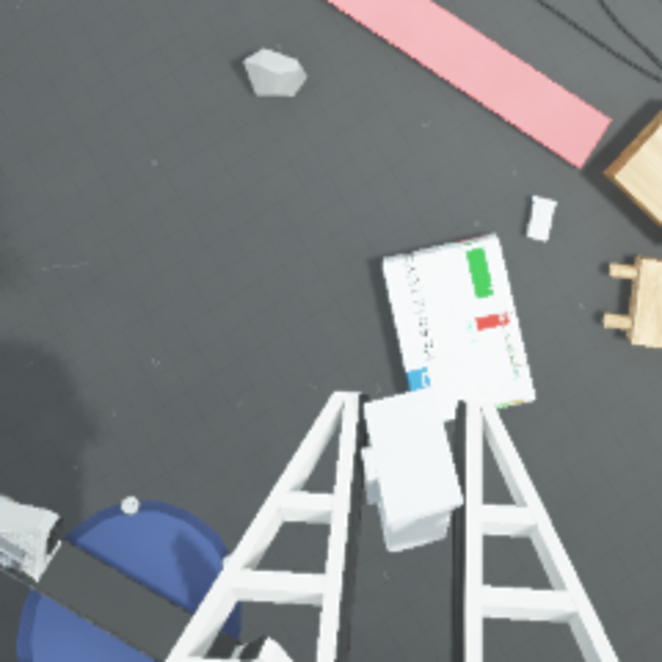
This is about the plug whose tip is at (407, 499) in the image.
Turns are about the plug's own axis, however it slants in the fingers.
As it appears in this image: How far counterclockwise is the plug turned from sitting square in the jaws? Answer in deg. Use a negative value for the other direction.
17

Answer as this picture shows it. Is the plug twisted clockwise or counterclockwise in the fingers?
counterclockwise

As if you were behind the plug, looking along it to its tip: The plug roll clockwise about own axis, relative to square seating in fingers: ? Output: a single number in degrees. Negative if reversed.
-17
